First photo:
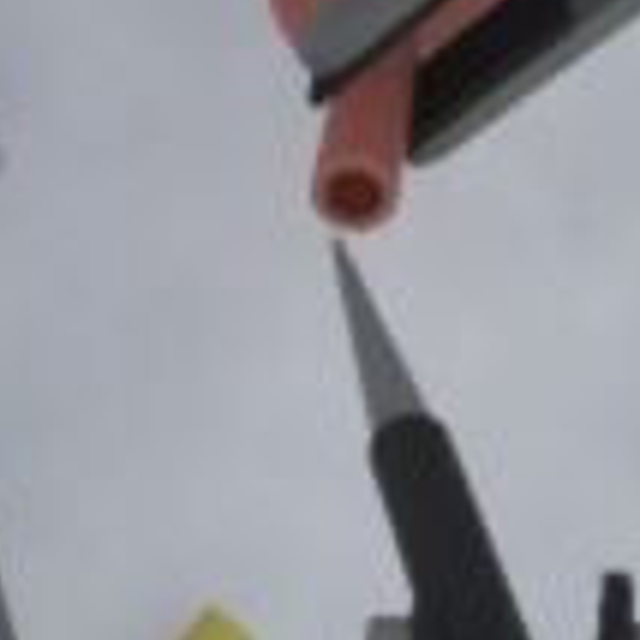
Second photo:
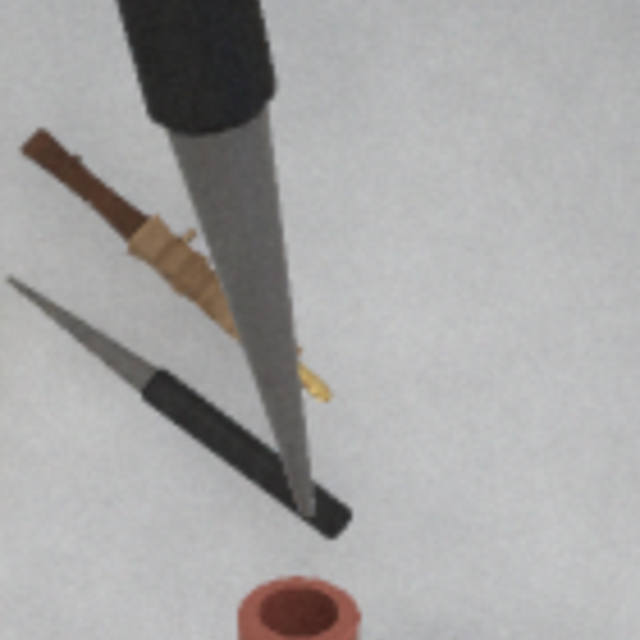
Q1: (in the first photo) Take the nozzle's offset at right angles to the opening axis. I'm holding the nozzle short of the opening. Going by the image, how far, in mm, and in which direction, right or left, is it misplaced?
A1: 1.2 mm, left
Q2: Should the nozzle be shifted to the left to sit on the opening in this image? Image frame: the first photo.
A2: No
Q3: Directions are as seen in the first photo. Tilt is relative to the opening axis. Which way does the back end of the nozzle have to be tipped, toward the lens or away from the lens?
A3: Away from the lens
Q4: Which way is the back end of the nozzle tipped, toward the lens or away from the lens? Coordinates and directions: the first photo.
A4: Toward the lens
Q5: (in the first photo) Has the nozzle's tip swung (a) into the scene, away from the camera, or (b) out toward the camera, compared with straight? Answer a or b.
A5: a
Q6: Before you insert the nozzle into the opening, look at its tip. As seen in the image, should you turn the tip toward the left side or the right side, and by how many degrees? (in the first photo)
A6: The right side, 15 degrees
